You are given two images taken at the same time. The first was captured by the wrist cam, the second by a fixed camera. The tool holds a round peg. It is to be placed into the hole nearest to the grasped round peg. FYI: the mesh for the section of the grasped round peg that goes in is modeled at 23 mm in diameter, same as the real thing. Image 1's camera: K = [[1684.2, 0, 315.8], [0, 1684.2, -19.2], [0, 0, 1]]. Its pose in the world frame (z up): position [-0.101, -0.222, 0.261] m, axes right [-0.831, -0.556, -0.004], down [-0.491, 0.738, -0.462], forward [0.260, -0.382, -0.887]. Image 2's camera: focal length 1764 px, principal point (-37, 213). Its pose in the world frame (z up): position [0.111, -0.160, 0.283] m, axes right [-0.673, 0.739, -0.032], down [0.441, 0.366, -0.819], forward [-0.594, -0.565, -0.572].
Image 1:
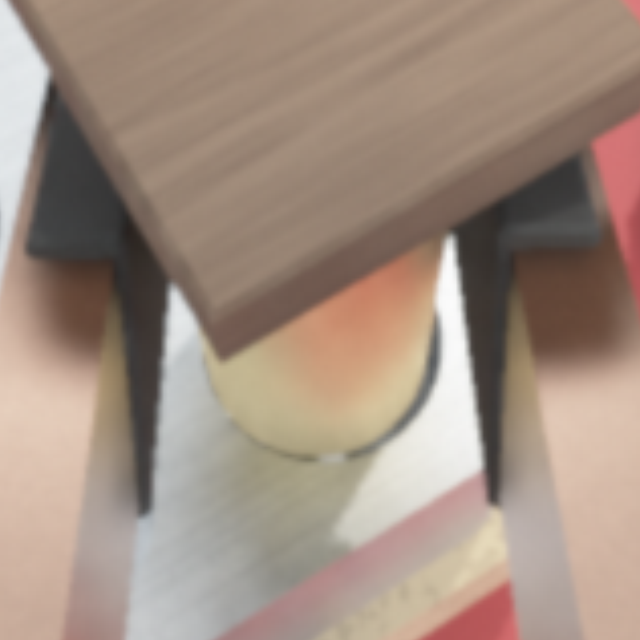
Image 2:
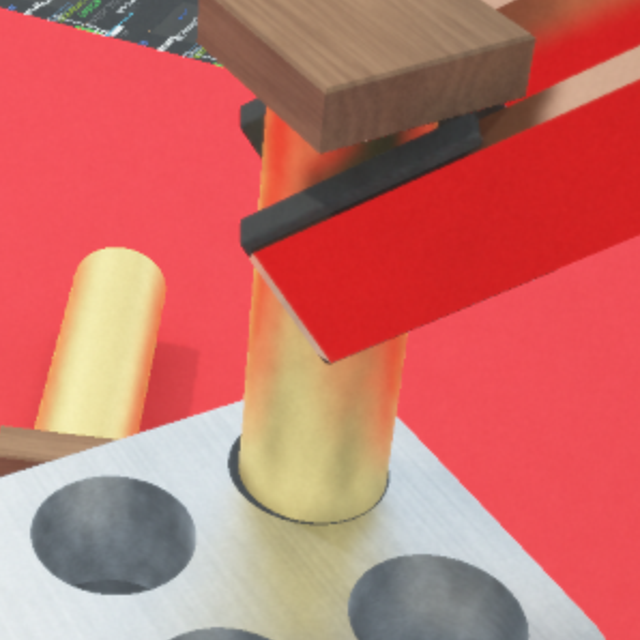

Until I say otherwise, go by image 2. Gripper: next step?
It's lined up and straight, so slide it straight in.
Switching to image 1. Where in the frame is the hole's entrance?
(322, 339)
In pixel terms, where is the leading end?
(315, 344)
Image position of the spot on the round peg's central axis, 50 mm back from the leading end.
(311, 169)
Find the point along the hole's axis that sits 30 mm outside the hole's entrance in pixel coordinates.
(322, 246)
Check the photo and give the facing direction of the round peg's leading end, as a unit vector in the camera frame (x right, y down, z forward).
[0.01, 0.46, 0.89]
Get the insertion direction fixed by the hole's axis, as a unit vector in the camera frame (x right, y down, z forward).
[0.00, 0.46, 0.89]
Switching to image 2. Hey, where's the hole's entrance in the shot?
(308, 467)
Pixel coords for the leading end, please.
(312, 470)
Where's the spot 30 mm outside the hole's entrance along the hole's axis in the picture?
(324, 318)
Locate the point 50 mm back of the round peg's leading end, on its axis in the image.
(340, 210)
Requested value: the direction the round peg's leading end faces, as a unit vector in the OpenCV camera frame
[0.03, 0.82, 0.57]
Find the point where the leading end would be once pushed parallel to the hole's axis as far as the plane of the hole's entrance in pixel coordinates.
(312, 471)
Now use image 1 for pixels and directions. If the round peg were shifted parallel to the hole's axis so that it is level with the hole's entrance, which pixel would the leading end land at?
(315, 345)
